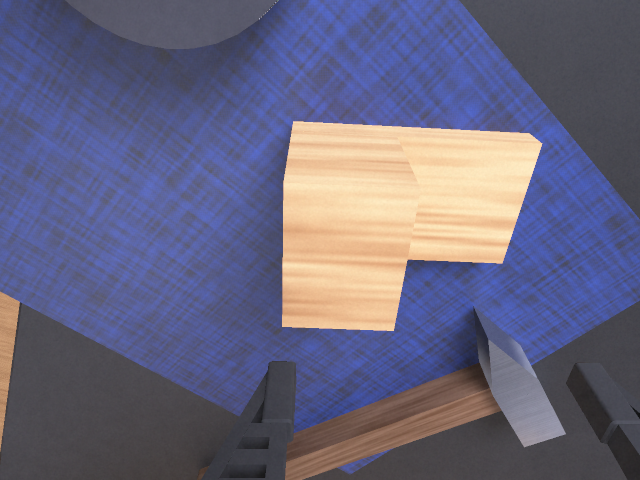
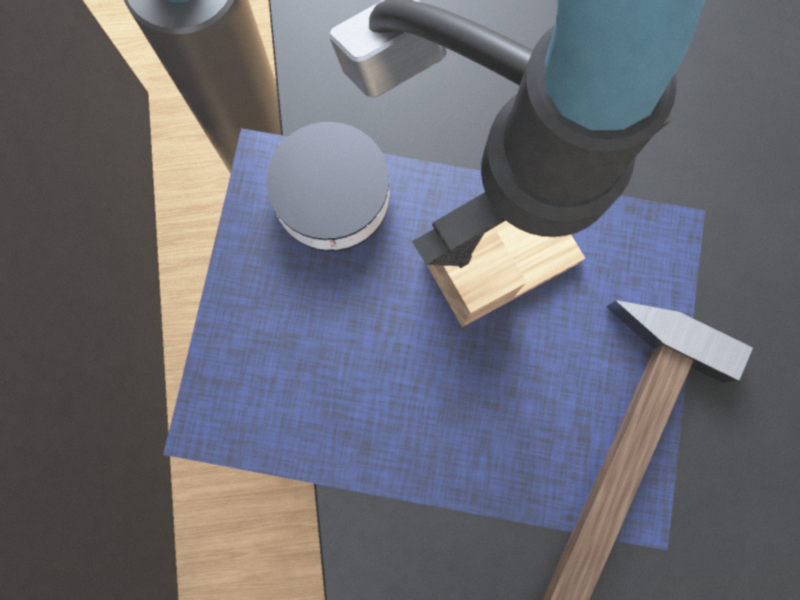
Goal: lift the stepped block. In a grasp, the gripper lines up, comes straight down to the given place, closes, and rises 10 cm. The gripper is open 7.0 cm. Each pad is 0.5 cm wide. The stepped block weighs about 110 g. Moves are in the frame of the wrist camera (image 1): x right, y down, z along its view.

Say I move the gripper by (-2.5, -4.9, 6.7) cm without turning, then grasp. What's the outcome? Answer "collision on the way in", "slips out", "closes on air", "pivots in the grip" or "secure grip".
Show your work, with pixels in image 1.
Open fingertips: (243, 203) and (414, 204)
Their height above the table: 2.0 cm
Way in: clear.
The fingers overlap it by 4.0 cm from their tips.
Width at the pads: 4.1 cm
Once gripped, the pads press on it head-on.
Weight: about 110 g
Center of mass: (368, 214), 1.2 cm horizontally from the middle of where it's gripped
The pads can hold that.
Answer: secure grip
